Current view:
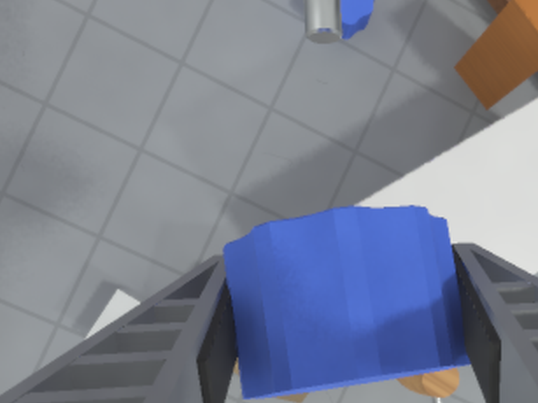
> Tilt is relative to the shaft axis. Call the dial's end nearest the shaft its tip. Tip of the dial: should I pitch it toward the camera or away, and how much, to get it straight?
Toward, 7°

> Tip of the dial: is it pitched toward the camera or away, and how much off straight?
Away, 7°

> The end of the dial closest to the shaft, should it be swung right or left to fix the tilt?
It should be swung right.

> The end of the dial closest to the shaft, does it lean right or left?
It leans left.

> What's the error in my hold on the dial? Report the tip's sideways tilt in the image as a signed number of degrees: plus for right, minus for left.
-5°

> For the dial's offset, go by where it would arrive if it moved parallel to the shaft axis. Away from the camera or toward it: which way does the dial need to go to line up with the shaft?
away

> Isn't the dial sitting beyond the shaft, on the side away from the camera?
No

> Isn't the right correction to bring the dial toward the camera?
No
